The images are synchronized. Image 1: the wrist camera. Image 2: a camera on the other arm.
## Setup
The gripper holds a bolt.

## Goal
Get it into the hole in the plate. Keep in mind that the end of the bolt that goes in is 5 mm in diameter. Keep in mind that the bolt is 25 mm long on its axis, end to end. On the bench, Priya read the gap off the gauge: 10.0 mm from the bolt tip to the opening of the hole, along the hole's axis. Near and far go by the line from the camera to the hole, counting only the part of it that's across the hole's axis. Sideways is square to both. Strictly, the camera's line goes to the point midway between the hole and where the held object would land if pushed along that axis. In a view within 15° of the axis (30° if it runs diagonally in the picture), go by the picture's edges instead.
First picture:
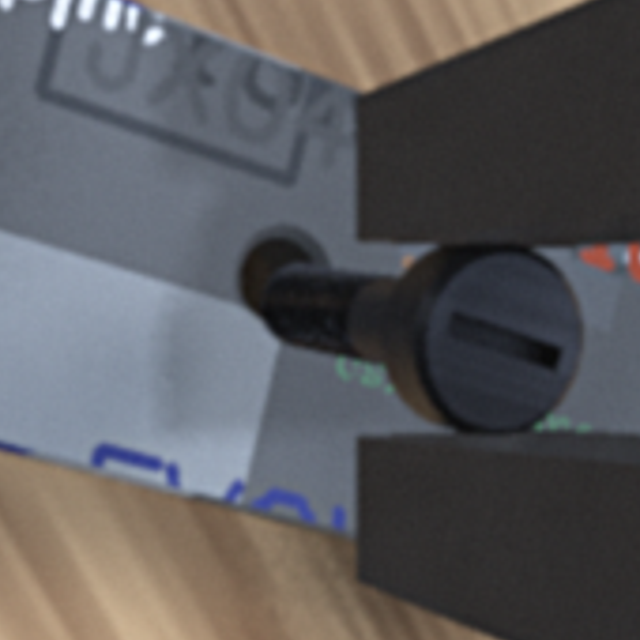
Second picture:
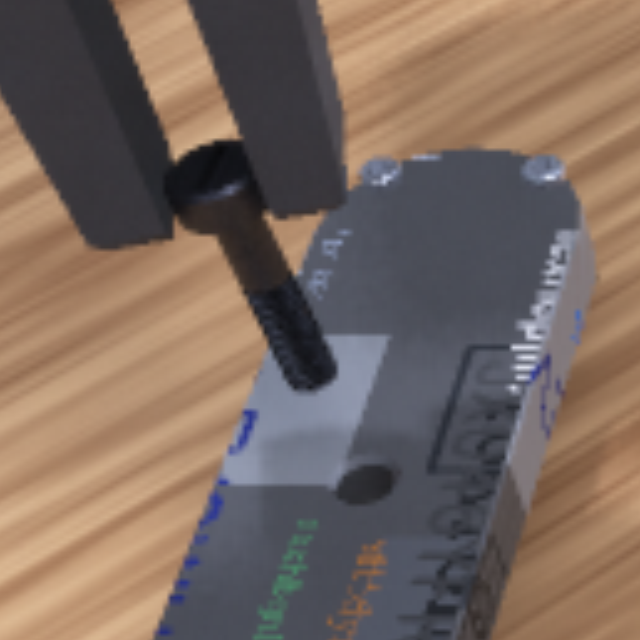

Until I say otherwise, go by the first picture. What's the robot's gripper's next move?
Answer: Swing the bolt's rear end 5° up in the image and 4° farther from the camera, pivoting on its leading end. Move the bolt 2 mm up in the image and 4 mm farther from the camera. Then push it straight in.
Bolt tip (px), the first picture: (296, 305)
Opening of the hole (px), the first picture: (283, 280)
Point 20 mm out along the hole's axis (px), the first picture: (447, 271)
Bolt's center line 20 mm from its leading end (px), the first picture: (457, 333)
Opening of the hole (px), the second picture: (363, 479)
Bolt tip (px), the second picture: (314, 377)
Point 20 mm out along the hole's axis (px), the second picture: (303, 324)
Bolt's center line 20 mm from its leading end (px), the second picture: (232, 209)
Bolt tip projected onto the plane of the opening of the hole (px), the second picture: (343, 453)
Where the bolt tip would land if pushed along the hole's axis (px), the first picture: (223, 307)
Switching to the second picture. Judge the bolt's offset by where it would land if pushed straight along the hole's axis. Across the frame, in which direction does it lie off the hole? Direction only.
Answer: left
